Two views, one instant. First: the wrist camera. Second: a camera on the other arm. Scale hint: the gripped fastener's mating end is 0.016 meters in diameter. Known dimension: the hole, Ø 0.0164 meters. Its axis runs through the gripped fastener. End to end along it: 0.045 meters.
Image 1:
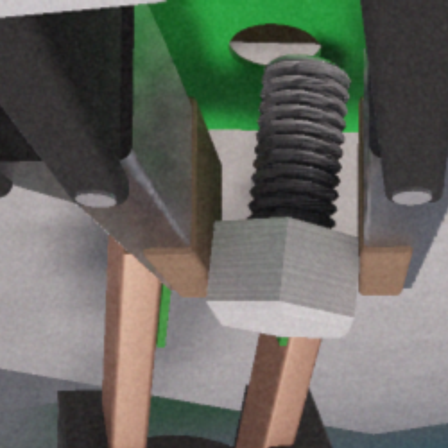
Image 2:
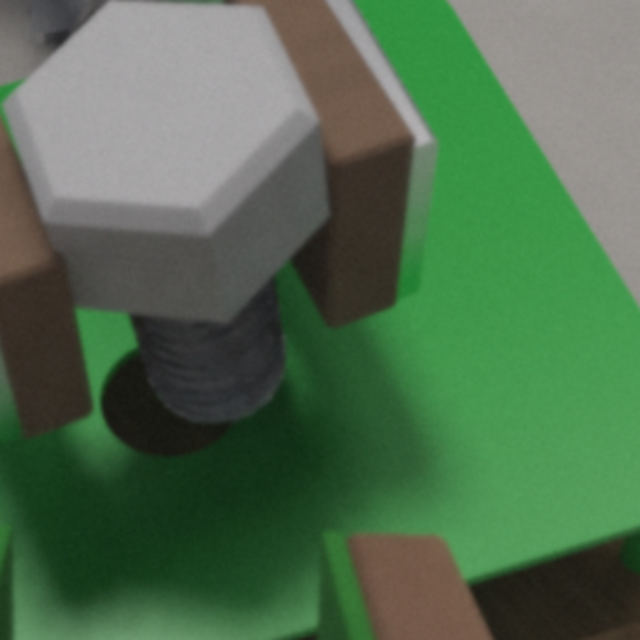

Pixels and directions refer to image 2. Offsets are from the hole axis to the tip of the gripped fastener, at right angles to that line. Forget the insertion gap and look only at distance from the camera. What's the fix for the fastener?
Move it toward the camera.
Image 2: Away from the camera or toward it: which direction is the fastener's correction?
Toward the camera.
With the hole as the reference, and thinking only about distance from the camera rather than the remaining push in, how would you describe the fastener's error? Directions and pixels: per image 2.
Further from the camera than the target
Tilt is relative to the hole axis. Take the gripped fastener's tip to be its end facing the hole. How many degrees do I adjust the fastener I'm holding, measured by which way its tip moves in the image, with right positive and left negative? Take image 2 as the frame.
-5°
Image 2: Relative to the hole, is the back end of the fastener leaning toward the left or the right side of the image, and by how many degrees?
Toward the left side, 5 degrees
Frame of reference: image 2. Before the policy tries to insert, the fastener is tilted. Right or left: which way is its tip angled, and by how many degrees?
Right, 5 degrees
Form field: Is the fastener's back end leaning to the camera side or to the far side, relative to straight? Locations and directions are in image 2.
The back end leans 4° to the camera side.
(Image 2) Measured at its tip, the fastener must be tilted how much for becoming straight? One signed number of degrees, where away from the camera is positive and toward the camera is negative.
-4°
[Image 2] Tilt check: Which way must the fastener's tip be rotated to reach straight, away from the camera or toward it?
The tip must be rotated 4° toward the camera.
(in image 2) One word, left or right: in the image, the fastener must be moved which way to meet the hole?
left
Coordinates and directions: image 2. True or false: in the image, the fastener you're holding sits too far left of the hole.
False
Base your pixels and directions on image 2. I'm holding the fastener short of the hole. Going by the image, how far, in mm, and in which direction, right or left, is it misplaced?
5.7 mm, right
